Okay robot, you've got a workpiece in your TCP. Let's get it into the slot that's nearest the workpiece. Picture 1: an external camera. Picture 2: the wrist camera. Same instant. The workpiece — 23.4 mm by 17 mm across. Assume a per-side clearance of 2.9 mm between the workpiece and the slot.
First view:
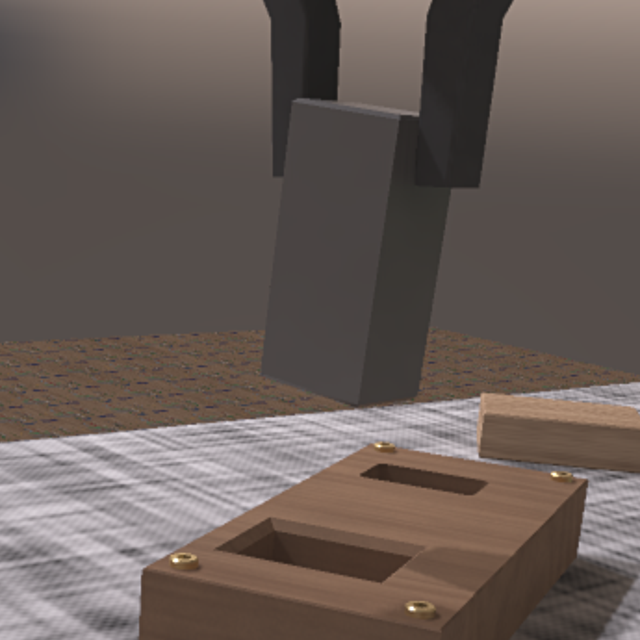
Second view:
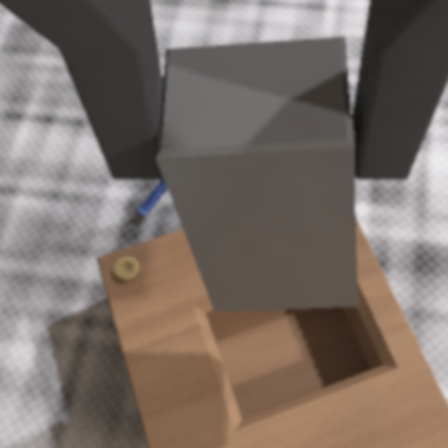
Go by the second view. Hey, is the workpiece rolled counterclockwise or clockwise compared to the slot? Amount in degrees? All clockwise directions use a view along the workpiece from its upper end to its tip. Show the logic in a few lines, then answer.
Across its tip, its midline runs from (220, 266) to (350, 260)
Matched to the slot, that would run from (224, 286) to (345, 240)
So it's rolled about 20° clockwise
Answer: 20° clockwise
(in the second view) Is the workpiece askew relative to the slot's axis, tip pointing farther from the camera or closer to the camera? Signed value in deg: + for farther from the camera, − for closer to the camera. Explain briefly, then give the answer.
Tip at (285, 263)
30 mm back along its center line: (268, 169)
If it were straight, that would be at (280, 168)
The difference has a component of 0.2 px closer to the camera
At about 6.08 px/mm, that's 0.2 / 6.08 = 0.0 mm
Its upper end leans asin(0.0 / 30) = 0° that way
Answer: 0
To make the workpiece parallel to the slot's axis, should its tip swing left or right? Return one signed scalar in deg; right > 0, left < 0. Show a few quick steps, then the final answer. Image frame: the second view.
Tip at (285, 263)
30 mm back along its center line: (268, 169)
If it were straight, that would be at (280, 168)
The difference has a component of 12.8 px left
At about 7.16 px/mm, that's 12.8 / 7.16 = 1.8 mm
Its upper end leans asin(1.8 / 30) = 3° that way, so its tip points right
Answer: -3
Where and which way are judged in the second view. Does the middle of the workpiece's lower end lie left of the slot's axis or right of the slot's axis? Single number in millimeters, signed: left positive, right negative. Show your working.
Tip at (285, 263), slot at (292, 334)
Gap along the axis ≈ 30.6 mm
Pushed straight in, it lands at (288, 331)
Its miss has a component of 3.7 px left
Scale that way ≈ 5.06 px/mm
Offset = 3.7 / 5.06 = 0.7 mm
Answer: +0.7
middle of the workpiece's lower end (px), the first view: (338, 388)
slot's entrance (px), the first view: (322, 548)
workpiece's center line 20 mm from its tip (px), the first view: (353, 277)
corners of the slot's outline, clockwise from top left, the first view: (227, 548), (275, 520), (414, 547), (376, 578)
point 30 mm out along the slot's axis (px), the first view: (337, 390)
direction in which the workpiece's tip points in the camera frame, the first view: [-0.12, 0.92, 0.38]
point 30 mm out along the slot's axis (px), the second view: (289, 268)
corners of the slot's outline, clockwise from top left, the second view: (204, 308), (337, 260), (384, 361), (241, 416)
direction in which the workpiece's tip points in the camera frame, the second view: [0.10, 0.58, 0.81]
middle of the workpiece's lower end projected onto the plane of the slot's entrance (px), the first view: (323, 549)
